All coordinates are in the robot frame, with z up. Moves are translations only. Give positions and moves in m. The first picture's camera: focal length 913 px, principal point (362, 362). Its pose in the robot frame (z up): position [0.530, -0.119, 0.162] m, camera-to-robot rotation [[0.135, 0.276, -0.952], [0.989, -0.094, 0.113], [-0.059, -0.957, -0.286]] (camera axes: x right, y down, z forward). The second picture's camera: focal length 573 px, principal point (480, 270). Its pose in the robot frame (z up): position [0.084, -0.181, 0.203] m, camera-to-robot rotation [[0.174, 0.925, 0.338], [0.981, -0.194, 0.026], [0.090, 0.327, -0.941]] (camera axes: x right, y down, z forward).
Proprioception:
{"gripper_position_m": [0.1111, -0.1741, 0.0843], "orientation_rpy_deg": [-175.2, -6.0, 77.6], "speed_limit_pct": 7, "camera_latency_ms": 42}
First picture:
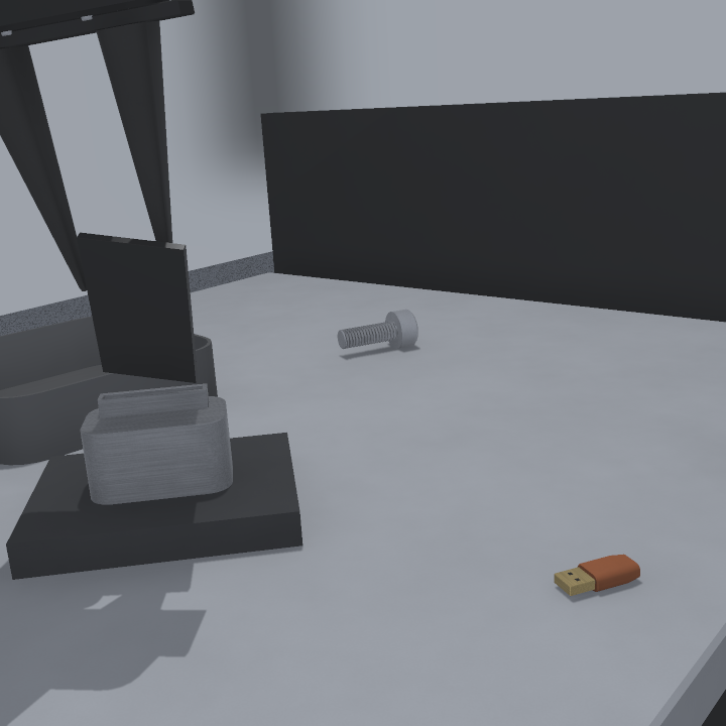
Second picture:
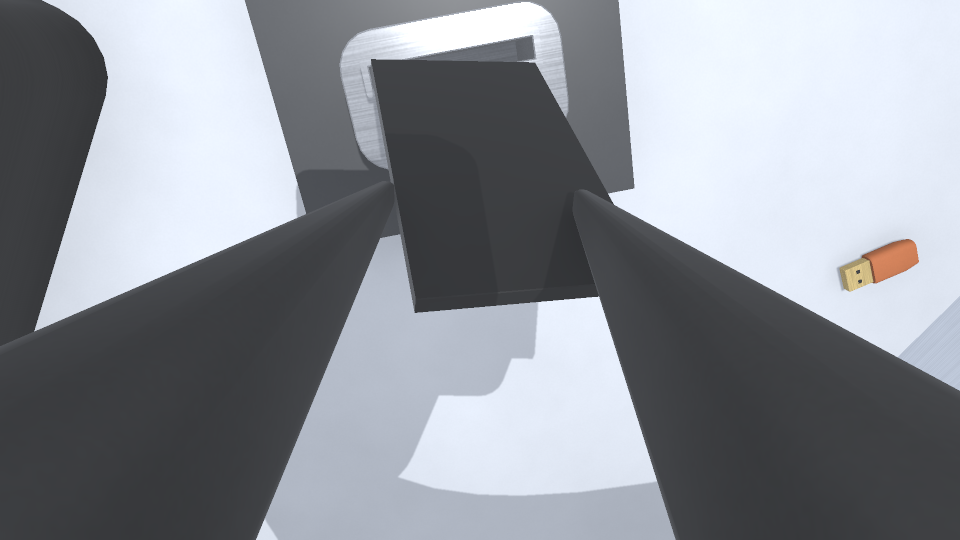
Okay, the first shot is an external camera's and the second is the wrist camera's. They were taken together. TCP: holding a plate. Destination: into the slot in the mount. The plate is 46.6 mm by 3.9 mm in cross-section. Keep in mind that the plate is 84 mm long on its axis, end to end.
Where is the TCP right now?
[0.1111, -0.1741, 0.0843]
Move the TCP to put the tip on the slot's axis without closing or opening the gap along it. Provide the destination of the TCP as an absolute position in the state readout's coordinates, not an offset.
[0.1098, -0.1741, 0.0843]
